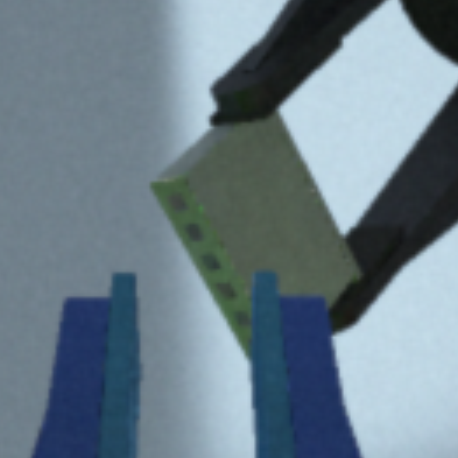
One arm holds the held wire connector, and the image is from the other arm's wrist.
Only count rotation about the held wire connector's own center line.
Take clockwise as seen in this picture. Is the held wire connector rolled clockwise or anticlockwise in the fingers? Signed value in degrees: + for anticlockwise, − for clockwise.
8
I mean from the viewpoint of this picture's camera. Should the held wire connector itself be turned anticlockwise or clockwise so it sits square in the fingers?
clockwise
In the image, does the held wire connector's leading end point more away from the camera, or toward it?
toward
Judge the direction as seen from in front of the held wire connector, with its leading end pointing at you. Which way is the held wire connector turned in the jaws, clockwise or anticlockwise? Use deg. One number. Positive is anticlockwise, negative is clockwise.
8
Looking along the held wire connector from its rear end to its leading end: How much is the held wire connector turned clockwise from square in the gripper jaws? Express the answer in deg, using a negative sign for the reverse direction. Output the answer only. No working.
8
